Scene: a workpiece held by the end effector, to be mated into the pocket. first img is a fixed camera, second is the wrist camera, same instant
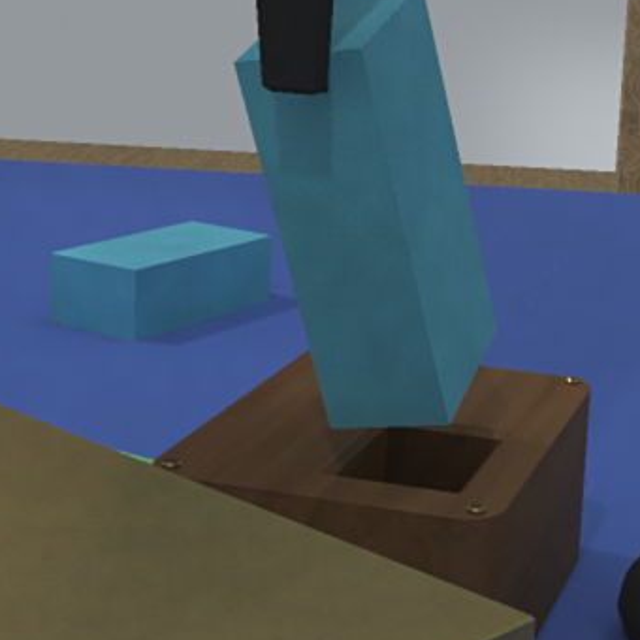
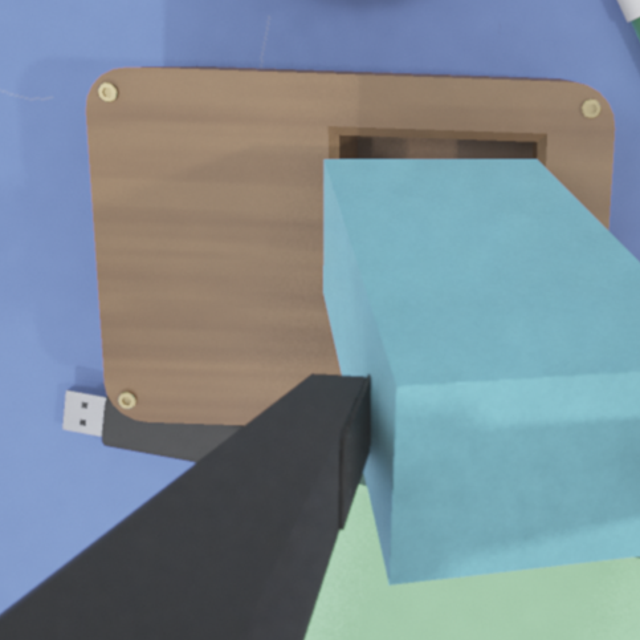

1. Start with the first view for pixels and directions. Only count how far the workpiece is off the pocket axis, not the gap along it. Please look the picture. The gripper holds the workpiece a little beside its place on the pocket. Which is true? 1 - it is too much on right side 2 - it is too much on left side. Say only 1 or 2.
2
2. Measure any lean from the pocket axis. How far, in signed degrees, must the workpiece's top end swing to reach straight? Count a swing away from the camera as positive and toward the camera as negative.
+12.2°
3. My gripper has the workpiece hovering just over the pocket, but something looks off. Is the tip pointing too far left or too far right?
Too far right.
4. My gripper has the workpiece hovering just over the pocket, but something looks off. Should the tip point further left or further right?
Further left.
